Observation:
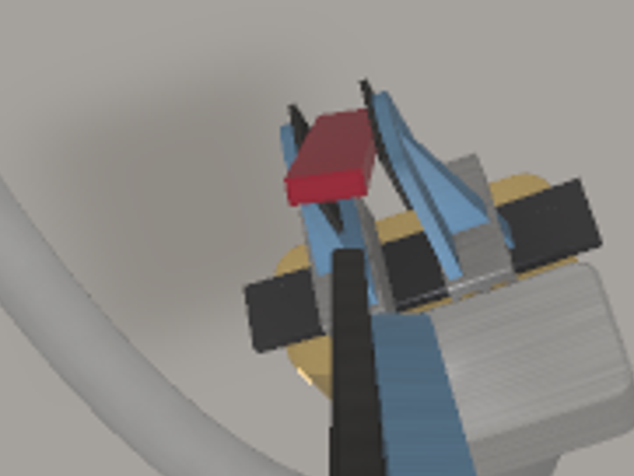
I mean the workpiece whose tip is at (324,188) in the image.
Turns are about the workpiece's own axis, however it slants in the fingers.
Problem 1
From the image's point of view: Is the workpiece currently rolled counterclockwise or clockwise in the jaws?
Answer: Clockwise
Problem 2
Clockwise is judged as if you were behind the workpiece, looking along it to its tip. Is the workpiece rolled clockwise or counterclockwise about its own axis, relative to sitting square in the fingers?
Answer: Counterclockwise
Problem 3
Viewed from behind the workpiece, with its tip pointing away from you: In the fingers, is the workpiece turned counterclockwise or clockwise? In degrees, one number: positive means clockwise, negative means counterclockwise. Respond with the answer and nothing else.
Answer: -10.5
